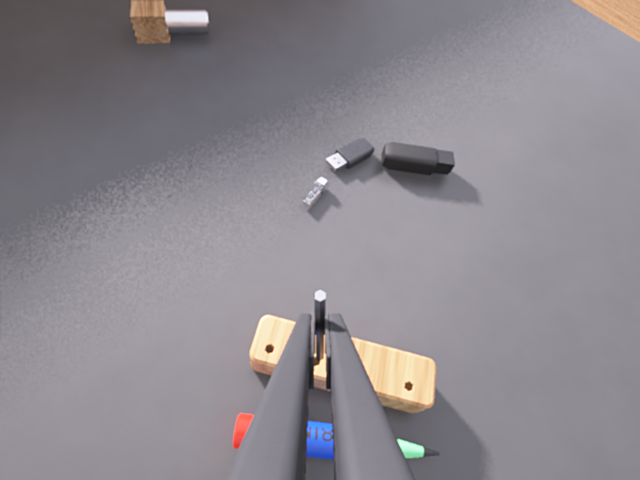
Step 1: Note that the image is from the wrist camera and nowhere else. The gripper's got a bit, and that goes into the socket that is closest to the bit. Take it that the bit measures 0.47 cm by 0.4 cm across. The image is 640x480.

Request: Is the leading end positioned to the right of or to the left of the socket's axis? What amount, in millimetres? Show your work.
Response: Leading end at (319, 356), socket at (316, 361)
Gap along the axis ≈ 22.5 mm
Pushed straight in, it lands at (314, 366)
Its miss has a component of 1.3 px left
Scale that way ≈ 1.82 px/mm
Offset = 1.3 / 1.82 = 0.7 mm
=> Left, 0.7 mm
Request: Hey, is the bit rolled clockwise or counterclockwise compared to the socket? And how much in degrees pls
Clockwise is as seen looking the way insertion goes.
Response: Hard to tell from this view: somewhere between 11 degrees clockwise and 17 degrees counterclockwise. I'd look again from closer, or from another side.
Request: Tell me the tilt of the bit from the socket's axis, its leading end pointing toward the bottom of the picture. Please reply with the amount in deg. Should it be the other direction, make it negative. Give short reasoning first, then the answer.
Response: Leading end at (319, 356)
50 mm back along its center line: (319, 315)
If it were straight, that would be at (336, 323)
The difference has a component of 8.4 px toward the top of the picture
At about 2.49 px/mm, that's 8.4 / 2.49 = 3.4 mm
Its top leans asin(3.4 / 50) = 4° that way, so its leading end points toward the bottom of the picture
=> 4
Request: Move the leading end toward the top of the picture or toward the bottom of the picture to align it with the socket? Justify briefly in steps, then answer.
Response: Leading end at (319, 356), socket at (316, 361)
Gap along the axis ≈ 22.5 mm
Pushed straight in, it lands at (314, 366)
Its miss has a component of 5.6 px toward the bottom of the picture
Scale that way ≈ 1.88 px/mm
Offset = 5.6 / 1.88 = 3.0 mm
=> Up
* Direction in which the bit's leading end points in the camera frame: [0.00, 0.56, 0.83]
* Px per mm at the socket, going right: 1.8
